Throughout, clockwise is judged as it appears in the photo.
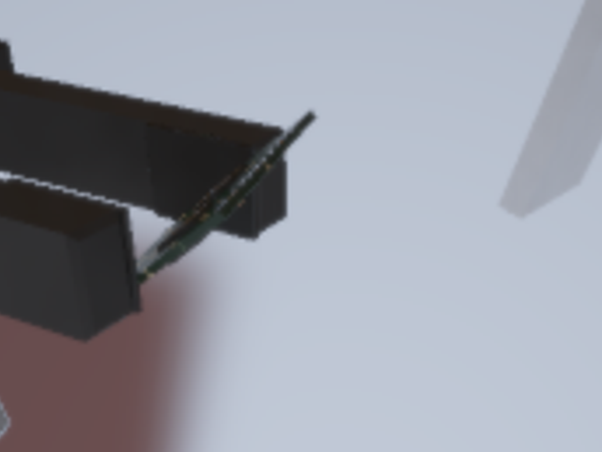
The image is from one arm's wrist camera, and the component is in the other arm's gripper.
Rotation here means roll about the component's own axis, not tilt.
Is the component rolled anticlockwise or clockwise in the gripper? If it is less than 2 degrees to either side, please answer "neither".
anticlockwise
